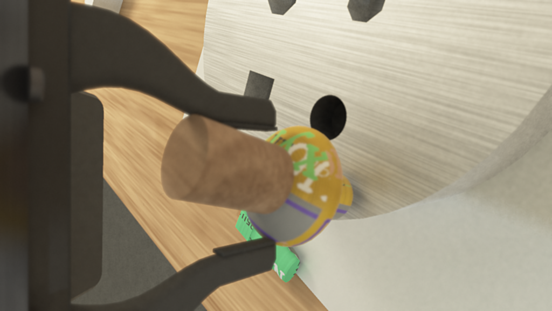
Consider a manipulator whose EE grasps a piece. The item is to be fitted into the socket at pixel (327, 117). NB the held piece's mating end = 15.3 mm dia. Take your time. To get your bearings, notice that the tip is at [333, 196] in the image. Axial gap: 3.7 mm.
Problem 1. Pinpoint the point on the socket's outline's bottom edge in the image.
[327, 140]

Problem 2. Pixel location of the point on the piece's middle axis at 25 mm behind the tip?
[279, 182]

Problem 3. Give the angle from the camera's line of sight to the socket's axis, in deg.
37

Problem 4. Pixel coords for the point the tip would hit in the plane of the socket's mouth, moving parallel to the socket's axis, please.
[339, 195]

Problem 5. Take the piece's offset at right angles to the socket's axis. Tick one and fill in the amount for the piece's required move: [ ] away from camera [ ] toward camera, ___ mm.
Away from camera, 5 mm

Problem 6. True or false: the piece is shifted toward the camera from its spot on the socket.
True

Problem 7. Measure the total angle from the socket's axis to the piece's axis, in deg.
13
